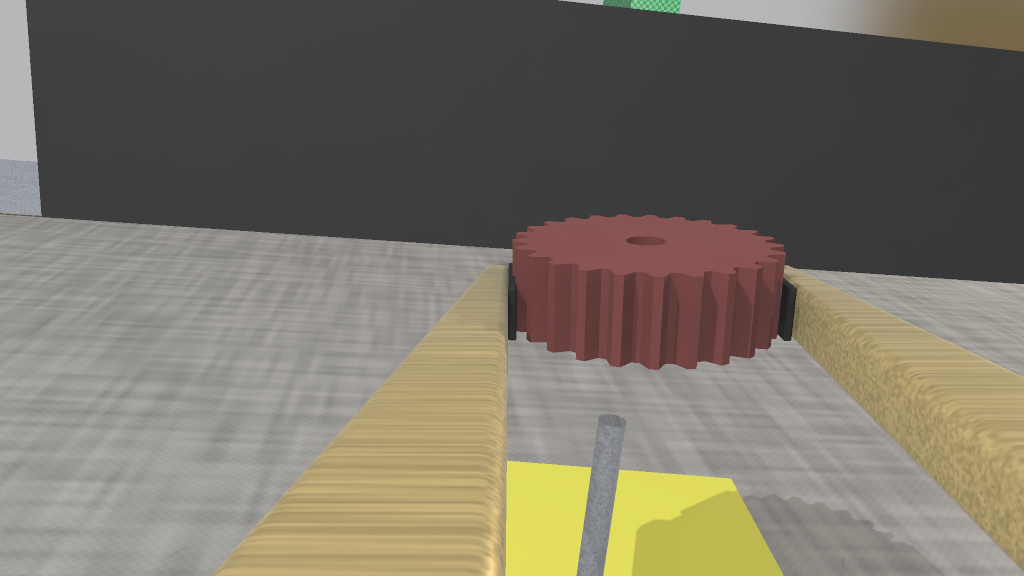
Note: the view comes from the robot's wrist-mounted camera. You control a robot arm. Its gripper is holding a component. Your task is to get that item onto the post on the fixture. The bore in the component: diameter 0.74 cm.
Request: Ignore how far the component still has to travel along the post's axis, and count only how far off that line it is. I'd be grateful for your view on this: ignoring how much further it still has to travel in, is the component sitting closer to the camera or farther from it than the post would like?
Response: closer
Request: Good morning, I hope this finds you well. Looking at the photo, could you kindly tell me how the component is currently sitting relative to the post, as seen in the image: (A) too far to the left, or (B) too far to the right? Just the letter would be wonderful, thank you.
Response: B
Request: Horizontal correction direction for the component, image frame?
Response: left
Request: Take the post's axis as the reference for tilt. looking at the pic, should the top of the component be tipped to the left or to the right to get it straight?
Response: right
